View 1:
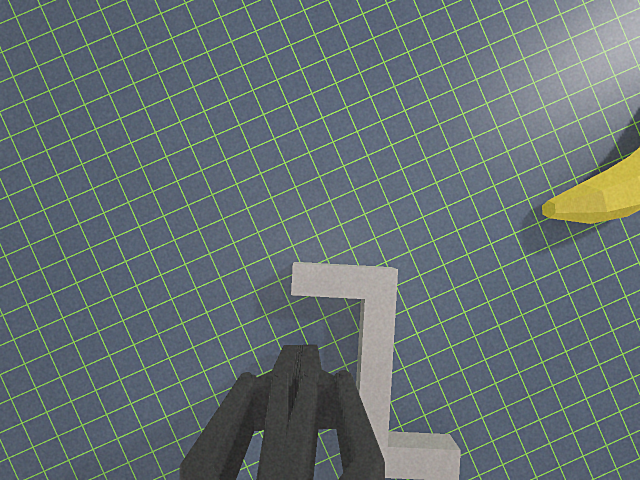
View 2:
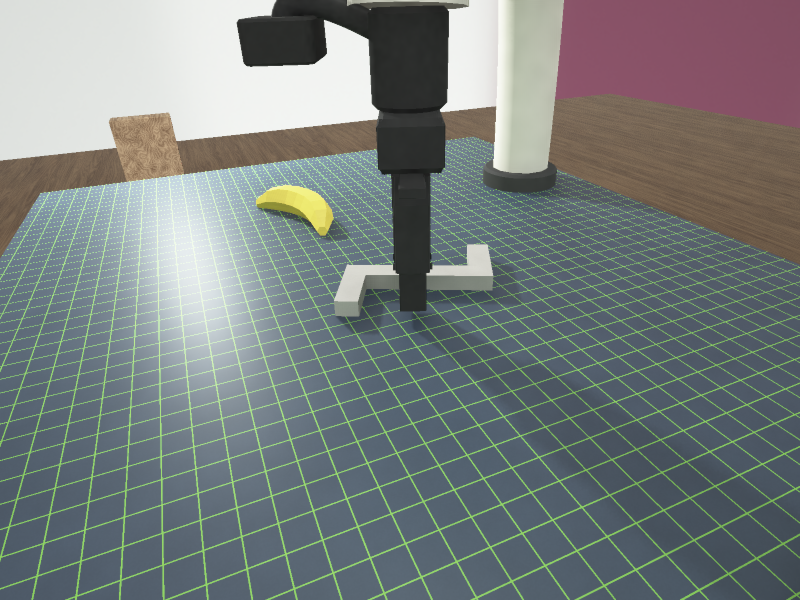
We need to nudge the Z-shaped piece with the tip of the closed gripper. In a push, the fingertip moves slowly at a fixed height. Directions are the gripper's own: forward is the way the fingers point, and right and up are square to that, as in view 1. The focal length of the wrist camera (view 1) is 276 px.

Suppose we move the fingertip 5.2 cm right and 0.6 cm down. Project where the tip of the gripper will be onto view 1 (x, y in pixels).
[389, 368]

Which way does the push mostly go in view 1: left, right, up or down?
right

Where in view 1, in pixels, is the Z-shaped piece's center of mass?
[373, 367]

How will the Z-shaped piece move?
It slides along with almost no turn.
